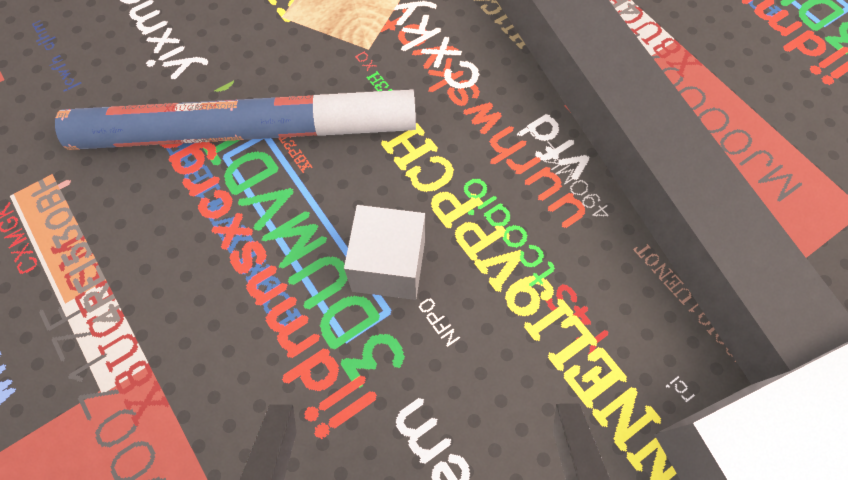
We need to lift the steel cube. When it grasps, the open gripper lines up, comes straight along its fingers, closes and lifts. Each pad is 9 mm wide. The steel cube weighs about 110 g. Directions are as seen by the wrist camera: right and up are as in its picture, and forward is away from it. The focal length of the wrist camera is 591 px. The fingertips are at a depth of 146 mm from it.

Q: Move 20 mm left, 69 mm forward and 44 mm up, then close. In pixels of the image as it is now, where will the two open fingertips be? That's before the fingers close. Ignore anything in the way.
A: (280, 241) and (456, 241)

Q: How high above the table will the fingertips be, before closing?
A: 11 mm

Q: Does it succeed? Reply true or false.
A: true

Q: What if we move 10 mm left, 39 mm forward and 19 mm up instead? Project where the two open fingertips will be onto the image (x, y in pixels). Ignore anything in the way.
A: (289, 321) and (493, 321)

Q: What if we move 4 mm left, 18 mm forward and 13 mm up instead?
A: (294, 351) and (526, 351)

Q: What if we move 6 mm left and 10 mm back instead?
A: (257, 432) and (535, 431)

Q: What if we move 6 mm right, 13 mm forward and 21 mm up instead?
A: (327, 327) and (565, 326)

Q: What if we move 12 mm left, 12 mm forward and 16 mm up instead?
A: (260, 346) and (500, 345)
